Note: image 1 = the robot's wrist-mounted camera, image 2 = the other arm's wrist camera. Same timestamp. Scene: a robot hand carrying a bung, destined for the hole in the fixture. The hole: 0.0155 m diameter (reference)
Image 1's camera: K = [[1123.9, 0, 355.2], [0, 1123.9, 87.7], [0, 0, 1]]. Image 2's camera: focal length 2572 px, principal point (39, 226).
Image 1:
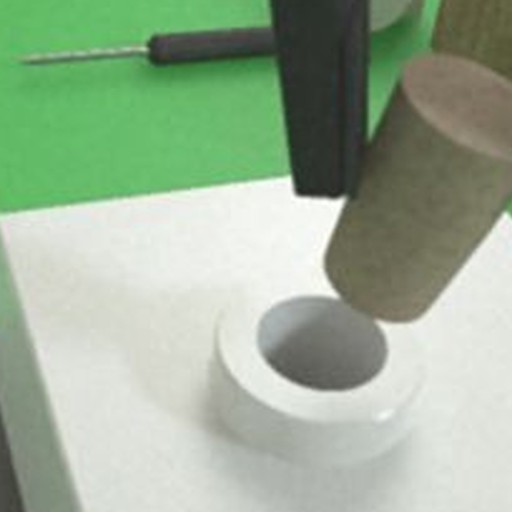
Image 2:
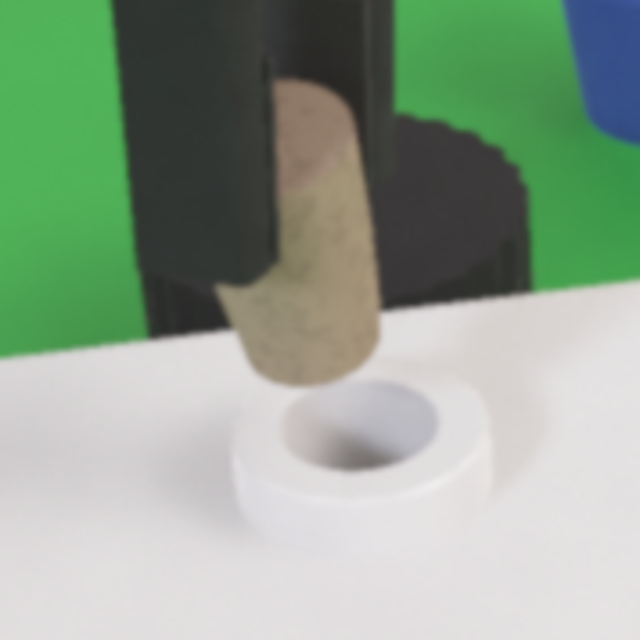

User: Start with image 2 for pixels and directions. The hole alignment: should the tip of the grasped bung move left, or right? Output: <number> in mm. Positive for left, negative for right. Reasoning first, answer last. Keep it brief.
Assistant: Tip at (312, 337), hole at (358, 424)
Gap along the axis ≈ 12.3 mm
Pushed straight in, it lands at (323, 445)
Its miss has a component of 37.6 px left
Scale that way ≈ 10.51 px/mm
Offset = 37.6 / 10.51 = 3.6 mm
Final answer: -3.6
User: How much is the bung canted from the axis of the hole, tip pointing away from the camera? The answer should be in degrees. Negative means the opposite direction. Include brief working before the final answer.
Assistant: If it were straight, the bung would be seen about 57° from end-on
It's seen about 46° from end-on
Its upper end leans 57 - 46 = 11° towards the camera, so its tip points away from the camera
Final answer: 11
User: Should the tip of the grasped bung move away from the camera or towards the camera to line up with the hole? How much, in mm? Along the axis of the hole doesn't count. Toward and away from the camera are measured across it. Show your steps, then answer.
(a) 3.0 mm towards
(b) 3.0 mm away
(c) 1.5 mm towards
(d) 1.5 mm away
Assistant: Image 2: tip at (312, 337), hole at (358, 424)
Image 1: tip at (377, 277), hole at (322, 340)
Let g be the gap along the axis, d the offset away from image 2's camera, and s the offset to the right in image 2
s ≈ -3.6 mm
In image 2 it looks 8.3 mm out along the axis: 0.82 g + 0.57 d + 0.01 s = 8.3
In image 1 it looks 4.4 mm across the axis (right is positive): -0.88 d - 0.48 s = 4.4
Solving: g = 12.3 mm, d = -3.0 mm
Final answer: b
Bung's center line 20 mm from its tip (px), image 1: (457, 138)
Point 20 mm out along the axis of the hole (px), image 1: (352, 203)
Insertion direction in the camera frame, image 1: [-0.17, 0.84, 0.51]
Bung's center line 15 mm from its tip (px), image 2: (282, 219)
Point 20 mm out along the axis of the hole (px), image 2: (343, 247)
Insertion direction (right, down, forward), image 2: [0.13, 0.86, 0.50]
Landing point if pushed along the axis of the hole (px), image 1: (357, 359)
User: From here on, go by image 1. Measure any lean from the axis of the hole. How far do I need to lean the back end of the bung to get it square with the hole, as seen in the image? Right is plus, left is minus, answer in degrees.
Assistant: -13°
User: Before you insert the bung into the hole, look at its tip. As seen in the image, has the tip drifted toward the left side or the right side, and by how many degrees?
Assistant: The left side, 13 degrees
